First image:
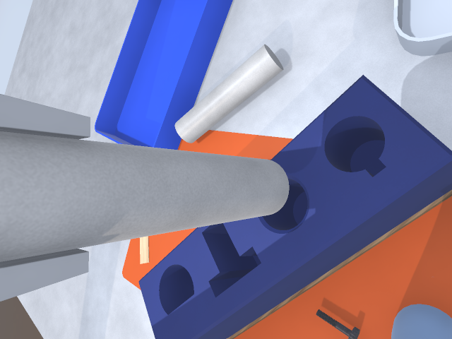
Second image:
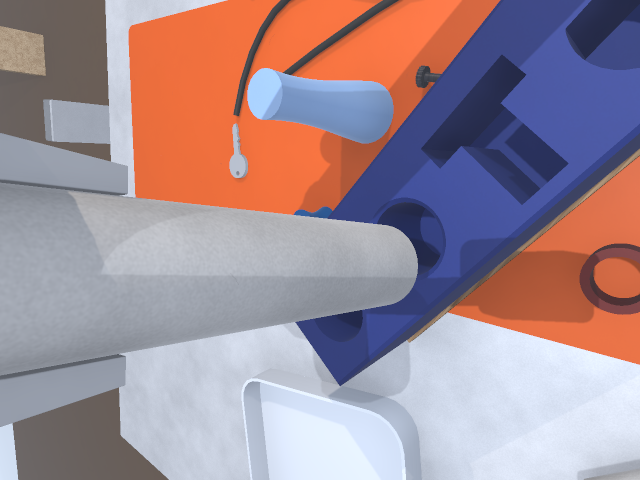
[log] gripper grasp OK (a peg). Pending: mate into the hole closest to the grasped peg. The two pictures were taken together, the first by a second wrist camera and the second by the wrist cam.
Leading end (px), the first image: (263, 187)
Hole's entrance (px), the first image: (281, 203)
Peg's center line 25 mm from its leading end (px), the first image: (236, 188)
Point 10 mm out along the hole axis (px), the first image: (272, 201)
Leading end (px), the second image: (380, 265)
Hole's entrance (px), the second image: (404, 240)
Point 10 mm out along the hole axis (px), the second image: (393, 243)
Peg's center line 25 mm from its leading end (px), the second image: (342, 266)
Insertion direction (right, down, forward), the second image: [0.62, -0.13, 0.78]
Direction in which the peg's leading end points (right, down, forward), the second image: [0.62, 0.03, 0.78]
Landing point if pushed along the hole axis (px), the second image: (406, 255)
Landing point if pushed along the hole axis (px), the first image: (281, 192)
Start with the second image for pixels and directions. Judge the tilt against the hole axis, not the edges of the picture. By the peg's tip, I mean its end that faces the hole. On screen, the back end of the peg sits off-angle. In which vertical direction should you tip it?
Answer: Down
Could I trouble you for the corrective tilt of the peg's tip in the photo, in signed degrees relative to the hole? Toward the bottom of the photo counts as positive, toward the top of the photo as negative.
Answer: -9°
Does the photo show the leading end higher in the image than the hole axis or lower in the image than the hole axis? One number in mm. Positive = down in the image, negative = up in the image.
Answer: 6
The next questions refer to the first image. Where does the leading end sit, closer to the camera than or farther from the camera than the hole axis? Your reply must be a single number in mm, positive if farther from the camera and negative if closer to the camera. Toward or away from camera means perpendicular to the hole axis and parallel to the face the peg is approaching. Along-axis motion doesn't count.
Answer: 1
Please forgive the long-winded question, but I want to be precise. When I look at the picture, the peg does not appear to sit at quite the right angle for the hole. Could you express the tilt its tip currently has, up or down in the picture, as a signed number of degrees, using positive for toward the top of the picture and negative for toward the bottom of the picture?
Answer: +9°
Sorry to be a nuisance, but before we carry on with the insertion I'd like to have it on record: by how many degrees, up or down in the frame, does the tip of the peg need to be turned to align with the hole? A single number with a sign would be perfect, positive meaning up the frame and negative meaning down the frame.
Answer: -9°
